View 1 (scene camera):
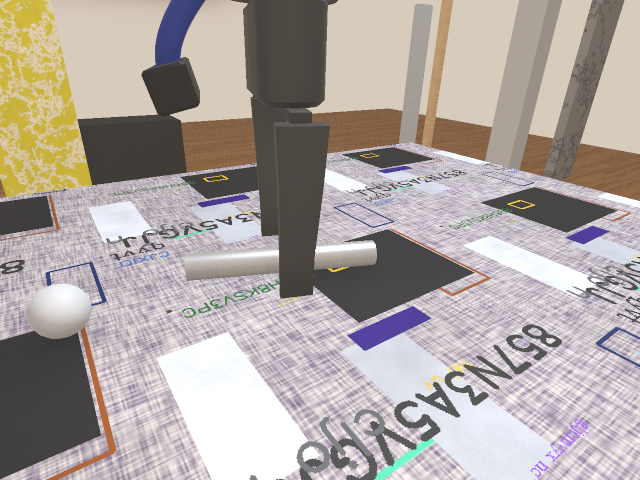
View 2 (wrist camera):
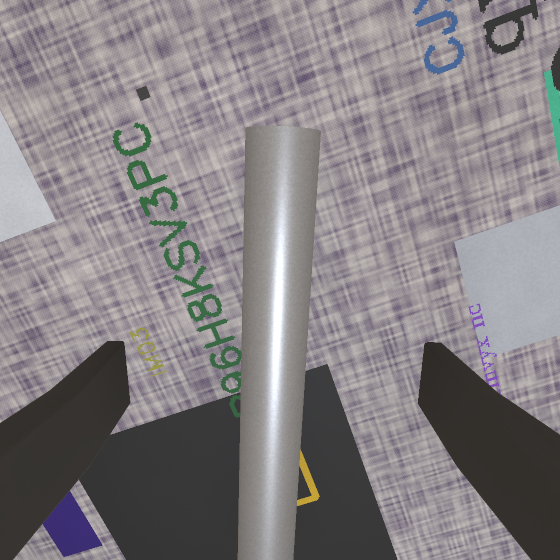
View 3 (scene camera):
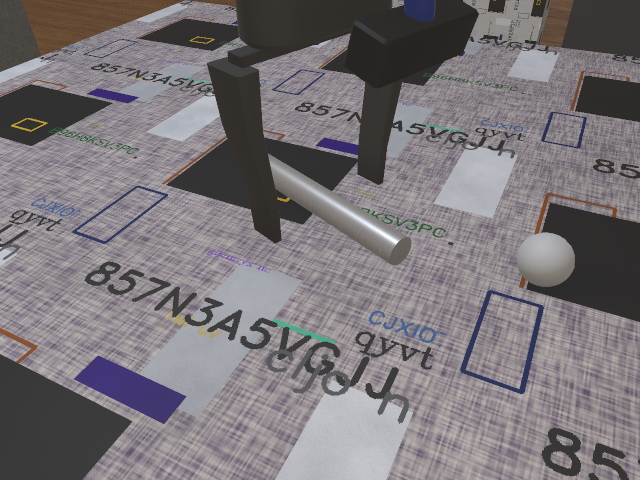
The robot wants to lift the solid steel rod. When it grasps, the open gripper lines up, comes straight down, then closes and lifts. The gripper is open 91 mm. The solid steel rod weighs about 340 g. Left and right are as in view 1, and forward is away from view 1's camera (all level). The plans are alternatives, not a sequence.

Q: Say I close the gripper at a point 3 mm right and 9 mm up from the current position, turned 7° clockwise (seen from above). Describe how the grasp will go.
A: It slips out of the fingers as they lift.

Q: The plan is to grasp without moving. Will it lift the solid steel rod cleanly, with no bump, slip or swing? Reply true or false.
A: true

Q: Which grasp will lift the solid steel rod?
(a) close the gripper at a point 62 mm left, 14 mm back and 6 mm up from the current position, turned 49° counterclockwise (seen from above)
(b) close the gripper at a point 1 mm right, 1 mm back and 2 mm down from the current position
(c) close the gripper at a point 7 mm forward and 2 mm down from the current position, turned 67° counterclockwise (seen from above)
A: (b)

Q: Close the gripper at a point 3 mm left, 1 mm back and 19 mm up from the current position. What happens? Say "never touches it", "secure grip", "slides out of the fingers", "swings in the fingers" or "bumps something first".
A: never touches it

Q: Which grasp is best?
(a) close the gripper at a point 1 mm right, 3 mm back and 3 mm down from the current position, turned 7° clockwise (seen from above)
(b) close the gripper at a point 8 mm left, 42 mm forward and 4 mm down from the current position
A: (a)

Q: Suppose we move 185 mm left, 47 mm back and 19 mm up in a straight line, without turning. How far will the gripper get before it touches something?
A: About 113 mm

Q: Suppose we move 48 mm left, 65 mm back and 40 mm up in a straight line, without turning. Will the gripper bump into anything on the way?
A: No

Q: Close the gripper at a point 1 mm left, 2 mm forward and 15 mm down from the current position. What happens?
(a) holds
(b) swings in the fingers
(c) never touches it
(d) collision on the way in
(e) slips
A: d

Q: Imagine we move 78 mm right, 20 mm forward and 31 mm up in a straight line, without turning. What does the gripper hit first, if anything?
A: Nothing

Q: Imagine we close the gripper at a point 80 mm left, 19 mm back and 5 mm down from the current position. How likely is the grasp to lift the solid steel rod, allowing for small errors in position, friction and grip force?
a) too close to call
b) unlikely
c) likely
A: a
